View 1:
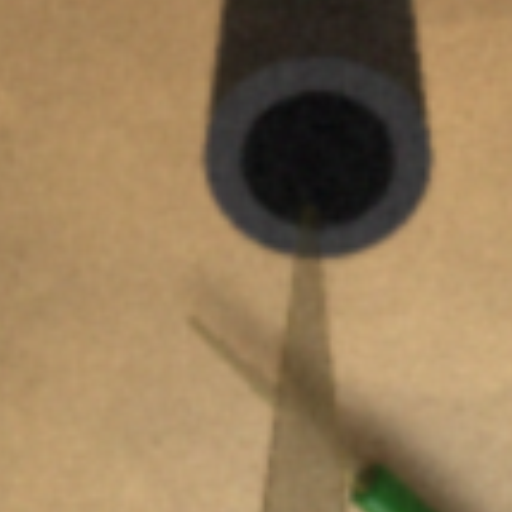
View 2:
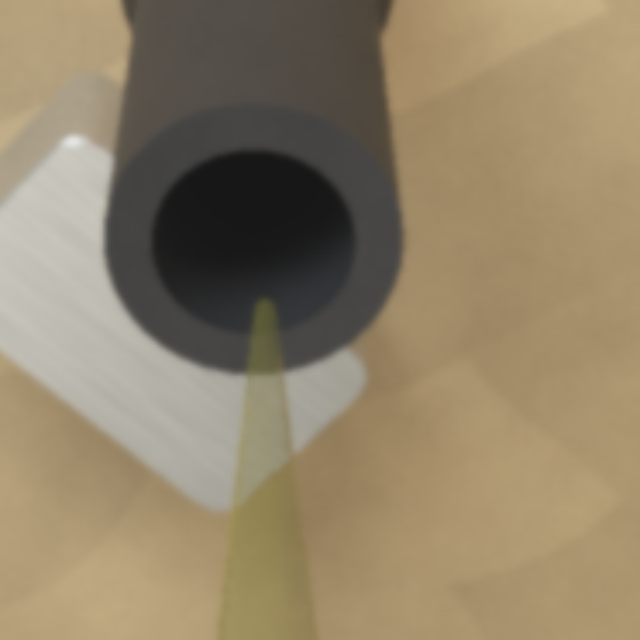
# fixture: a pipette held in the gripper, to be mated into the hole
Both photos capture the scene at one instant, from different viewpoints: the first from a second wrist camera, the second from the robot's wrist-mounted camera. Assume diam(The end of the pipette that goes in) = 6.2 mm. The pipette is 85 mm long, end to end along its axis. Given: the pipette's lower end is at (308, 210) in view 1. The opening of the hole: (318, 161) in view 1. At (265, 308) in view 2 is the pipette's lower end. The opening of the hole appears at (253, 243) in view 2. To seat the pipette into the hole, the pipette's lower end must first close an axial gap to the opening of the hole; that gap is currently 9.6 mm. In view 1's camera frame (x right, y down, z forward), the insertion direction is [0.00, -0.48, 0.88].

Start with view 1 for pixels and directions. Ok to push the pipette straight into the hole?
Yes. It's lined up and straight, so slide it straight in.
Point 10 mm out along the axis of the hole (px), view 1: (318, 215)
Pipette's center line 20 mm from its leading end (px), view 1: (307, 339)
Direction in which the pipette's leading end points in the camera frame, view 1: [0.00, -0.48, 0.88]
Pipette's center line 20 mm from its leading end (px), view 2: (266, 469)
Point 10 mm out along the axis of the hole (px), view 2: (252, 311)
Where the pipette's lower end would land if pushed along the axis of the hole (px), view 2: (265, 243)
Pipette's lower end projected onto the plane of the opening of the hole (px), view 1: (309, 158)
